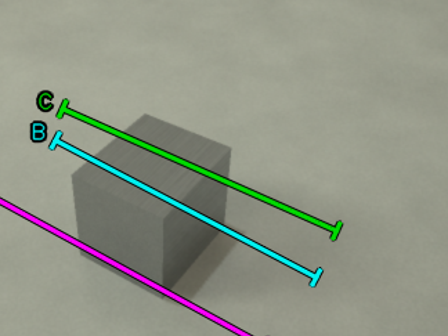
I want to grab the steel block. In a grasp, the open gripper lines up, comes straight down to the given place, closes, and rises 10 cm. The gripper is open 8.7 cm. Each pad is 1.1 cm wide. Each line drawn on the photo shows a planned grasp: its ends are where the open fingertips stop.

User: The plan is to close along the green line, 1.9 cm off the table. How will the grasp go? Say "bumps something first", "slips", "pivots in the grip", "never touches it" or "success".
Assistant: success
